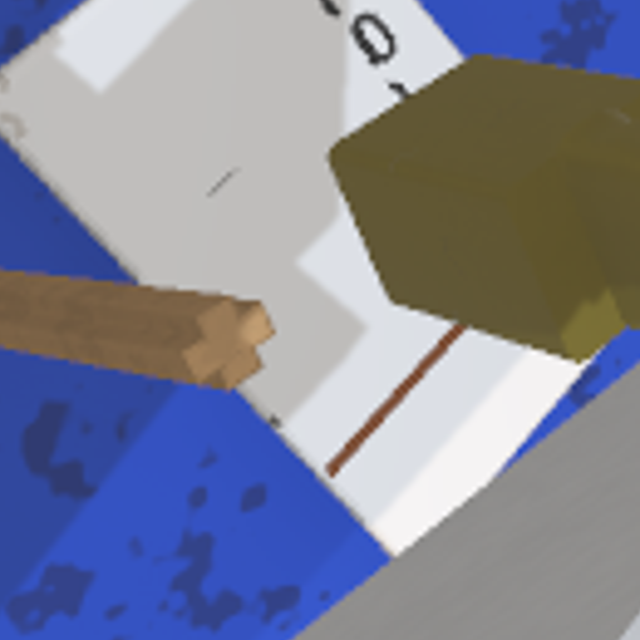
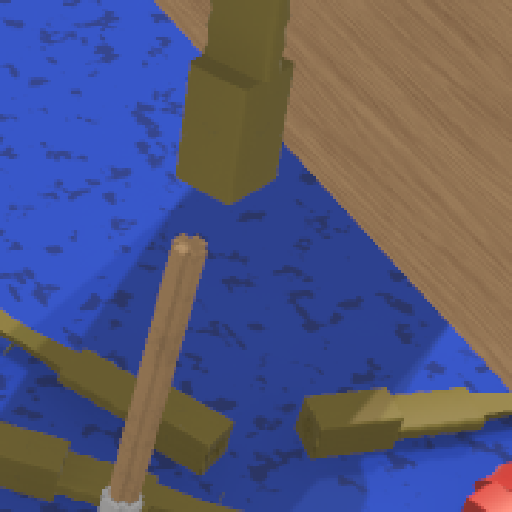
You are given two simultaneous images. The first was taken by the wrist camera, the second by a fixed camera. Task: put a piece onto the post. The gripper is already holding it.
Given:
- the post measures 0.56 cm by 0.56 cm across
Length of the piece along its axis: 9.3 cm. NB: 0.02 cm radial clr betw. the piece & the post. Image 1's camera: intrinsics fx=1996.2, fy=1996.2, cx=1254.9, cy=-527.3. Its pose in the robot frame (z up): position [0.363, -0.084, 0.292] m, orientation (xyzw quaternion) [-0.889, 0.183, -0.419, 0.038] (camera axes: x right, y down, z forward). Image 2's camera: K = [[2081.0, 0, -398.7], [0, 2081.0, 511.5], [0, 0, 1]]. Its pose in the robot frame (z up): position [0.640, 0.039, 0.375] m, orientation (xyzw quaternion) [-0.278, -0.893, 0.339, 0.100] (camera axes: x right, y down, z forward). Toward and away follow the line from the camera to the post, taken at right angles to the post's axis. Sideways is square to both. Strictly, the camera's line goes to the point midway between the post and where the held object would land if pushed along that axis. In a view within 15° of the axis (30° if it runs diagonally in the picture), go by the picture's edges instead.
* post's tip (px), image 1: (232, 343)
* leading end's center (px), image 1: (436, 175)
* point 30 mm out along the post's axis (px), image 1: (435, 373)
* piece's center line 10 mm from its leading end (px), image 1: (521, 195)
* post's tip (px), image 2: (190, 243)
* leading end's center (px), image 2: (225, 178)
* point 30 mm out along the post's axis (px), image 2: (228, 100)
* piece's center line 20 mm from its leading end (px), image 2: (241, 66)
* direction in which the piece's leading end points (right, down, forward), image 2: [0.08, 0.73, 0.67]
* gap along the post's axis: 23.3 mm
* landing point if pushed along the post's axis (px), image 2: (195, 288)
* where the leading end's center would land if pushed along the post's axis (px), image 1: (284, 173)
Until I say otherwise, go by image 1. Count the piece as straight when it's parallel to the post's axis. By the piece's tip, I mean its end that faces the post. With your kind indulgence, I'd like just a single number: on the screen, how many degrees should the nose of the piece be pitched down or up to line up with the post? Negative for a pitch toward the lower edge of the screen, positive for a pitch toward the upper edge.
-6°
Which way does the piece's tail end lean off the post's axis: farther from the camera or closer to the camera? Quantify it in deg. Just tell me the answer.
4° farther
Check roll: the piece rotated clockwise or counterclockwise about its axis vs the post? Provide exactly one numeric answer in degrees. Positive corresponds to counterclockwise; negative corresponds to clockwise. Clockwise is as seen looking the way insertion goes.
+2
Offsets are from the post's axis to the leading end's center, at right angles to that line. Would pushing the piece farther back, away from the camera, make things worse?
Yes
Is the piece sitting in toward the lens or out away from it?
out
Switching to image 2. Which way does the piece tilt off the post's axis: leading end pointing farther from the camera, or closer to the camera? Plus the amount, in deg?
4° closer
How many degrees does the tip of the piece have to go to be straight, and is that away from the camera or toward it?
4°, away from the camera
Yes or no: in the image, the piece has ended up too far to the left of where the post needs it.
No
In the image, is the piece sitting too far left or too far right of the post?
Right
